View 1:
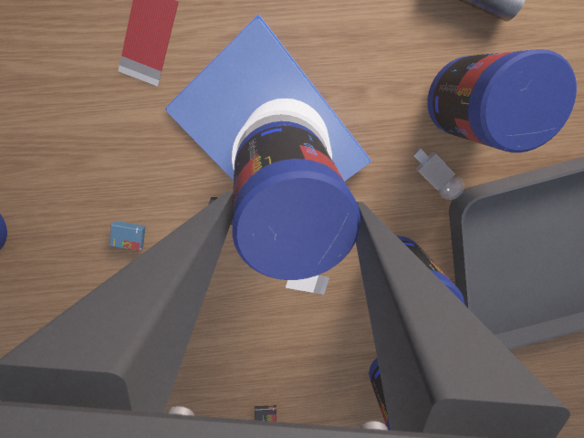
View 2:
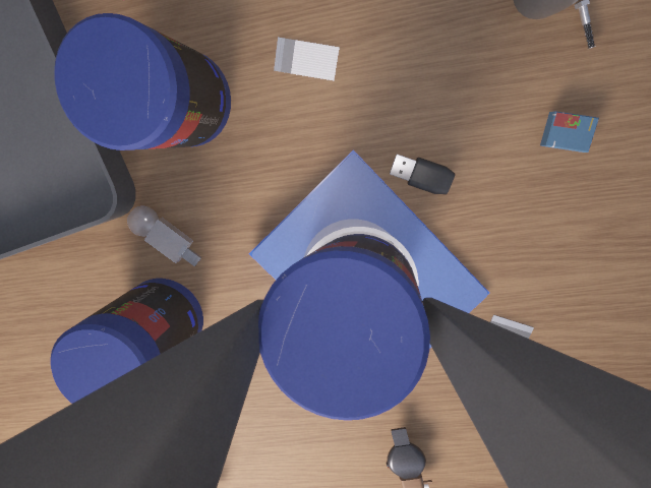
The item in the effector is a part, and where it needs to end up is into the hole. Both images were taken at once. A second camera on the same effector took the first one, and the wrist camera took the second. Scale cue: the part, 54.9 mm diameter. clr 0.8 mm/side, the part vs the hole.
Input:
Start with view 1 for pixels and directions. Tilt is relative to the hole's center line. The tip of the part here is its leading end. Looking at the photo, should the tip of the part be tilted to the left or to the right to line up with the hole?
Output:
To the right.
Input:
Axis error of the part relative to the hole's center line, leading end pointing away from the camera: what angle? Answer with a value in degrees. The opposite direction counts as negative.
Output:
-2
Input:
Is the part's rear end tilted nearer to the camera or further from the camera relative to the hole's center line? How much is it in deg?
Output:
further, 2 deg
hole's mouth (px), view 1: (281, 161)
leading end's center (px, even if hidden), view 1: (281, 166)
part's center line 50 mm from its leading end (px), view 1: (291, 207)
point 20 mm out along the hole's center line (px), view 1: (279, 172)
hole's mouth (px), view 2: (358, 286)
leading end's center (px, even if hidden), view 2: (359, 289)
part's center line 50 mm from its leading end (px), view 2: (347, 319)
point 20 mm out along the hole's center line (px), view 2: (361, 298)
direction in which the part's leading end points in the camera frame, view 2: [0.16, -0.09, 0.98]
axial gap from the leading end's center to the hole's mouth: 7.3 mm
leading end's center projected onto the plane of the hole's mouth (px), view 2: (358, 285)
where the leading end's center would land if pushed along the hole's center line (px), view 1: (282, 162)
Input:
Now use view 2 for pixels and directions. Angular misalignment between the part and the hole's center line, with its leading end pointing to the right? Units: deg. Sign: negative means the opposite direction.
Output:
8
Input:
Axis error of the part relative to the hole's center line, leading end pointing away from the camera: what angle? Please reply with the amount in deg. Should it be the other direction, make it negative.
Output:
6
